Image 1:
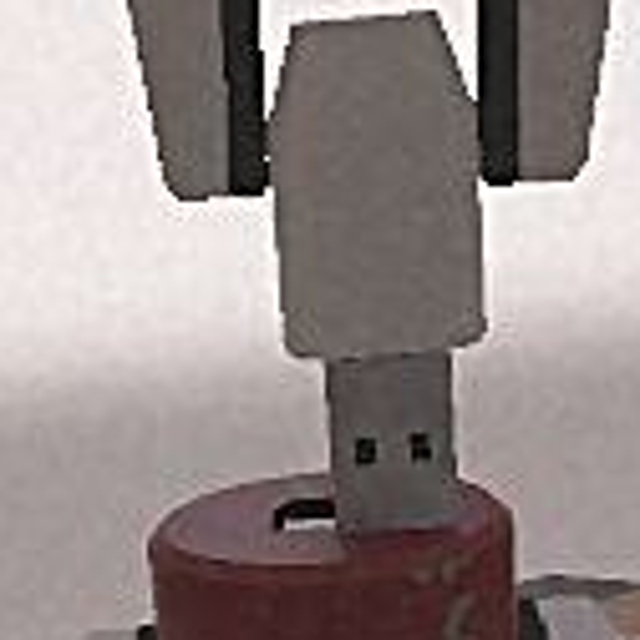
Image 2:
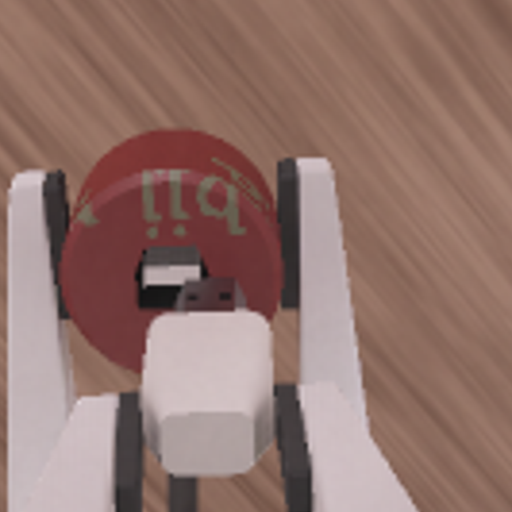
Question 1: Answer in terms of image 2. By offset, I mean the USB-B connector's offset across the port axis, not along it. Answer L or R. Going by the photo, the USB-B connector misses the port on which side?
R

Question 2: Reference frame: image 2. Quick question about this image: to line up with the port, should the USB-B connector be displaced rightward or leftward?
It should be displaced leftward.

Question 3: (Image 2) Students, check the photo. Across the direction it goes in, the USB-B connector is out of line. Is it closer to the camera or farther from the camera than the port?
Farther

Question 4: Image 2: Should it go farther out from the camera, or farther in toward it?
Farther in toward the camera, 3.2 mm.
